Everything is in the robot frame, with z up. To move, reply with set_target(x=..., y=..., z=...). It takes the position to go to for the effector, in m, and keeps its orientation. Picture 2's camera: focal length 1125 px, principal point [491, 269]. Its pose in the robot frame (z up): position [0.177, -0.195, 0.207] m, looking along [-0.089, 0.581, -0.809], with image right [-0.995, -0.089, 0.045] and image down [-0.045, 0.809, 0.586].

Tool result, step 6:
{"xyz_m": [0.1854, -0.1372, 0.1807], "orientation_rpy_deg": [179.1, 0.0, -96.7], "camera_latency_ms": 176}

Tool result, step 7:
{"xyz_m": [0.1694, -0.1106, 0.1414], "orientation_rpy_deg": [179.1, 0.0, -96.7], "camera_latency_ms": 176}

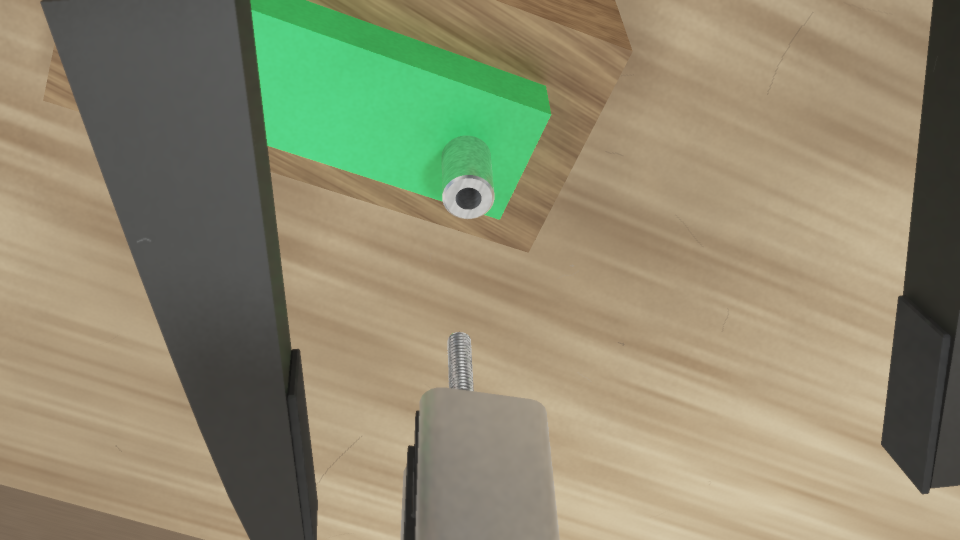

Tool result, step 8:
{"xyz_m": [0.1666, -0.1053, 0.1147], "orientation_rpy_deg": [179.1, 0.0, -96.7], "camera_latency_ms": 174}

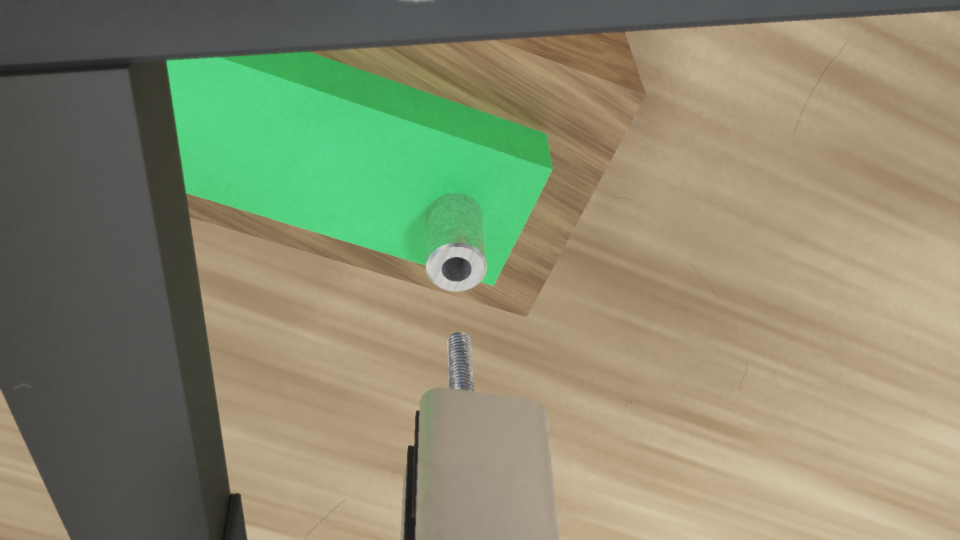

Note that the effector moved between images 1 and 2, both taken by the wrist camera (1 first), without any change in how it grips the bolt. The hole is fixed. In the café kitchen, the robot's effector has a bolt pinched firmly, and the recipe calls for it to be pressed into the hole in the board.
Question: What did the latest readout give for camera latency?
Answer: 174 ms
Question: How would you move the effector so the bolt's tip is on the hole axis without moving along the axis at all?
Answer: set_target(x=0.1666, y=-0.1048, z=0.1147)
